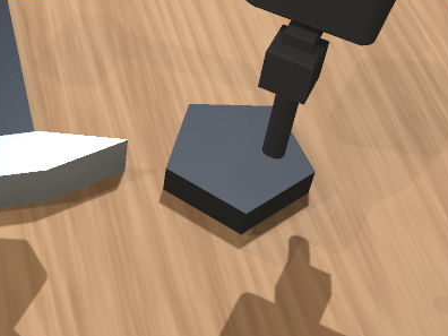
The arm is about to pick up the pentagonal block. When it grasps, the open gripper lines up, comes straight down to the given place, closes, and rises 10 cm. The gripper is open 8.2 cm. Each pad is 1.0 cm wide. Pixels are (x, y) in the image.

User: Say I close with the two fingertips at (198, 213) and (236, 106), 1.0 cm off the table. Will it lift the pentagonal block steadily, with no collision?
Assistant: Yes.
